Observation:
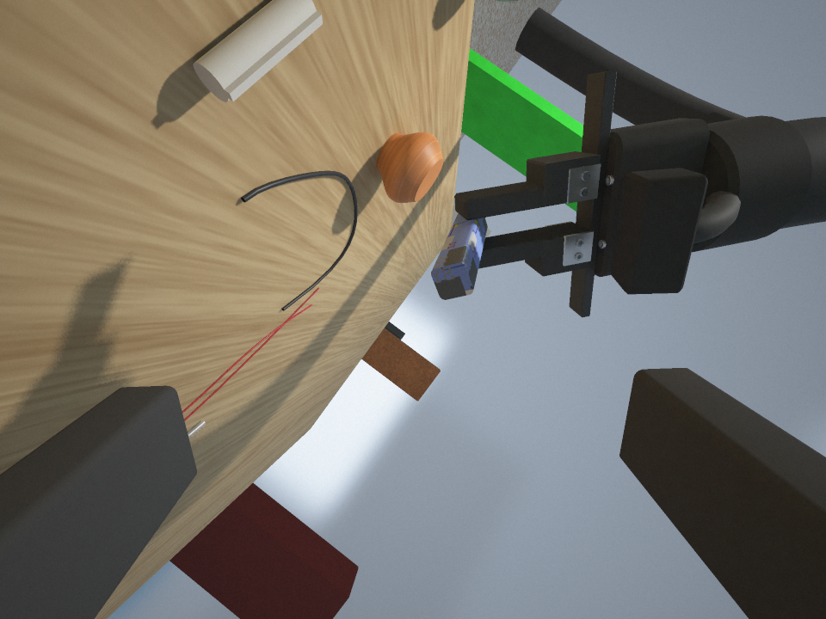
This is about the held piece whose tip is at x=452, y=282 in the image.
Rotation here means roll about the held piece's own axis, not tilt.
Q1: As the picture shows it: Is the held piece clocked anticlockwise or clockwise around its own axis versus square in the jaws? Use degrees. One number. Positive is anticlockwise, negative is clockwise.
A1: 14.0
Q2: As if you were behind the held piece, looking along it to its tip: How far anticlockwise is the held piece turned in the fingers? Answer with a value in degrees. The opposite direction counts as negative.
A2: -14.0
